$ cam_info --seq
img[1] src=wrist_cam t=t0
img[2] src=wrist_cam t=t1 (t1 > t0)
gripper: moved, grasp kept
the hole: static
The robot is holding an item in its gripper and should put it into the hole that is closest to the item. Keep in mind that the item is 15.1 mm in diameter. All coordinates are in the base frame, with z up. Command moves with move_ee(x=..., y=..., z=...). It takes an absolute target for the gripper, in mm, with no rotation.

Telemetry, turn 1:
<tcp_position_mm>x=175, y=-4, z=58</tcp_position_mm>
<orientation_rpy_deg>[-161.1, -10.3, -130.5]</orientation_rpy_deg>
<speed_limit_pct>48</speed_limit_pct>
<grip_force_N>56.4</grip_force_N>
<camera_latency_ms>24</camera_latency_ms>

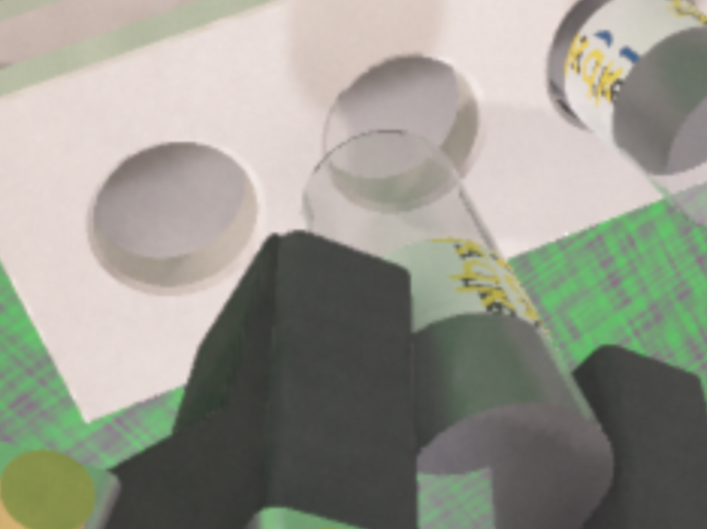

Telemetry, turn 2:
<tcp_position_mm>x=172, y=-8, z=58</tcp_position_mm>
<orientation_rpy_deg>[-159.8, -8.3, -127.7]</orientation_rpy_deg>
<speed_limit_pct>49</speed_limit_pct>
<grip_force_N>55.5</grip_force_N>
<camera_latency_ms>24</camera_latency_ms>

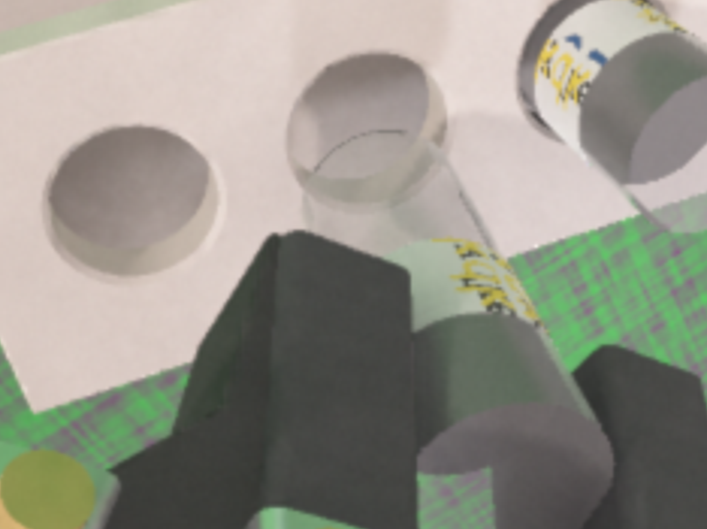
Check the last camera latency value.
24 ms

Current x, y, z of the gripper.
x=172, y=-8, z=58

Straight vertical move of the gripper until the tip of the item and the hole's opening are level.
move_ee(x=172, y=-8, z=50)

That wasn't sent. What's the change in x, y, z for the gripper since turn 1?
x=-3, y=-4, z=0

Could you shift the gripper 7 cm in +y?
move_ee(x=172, y=62, z=58)
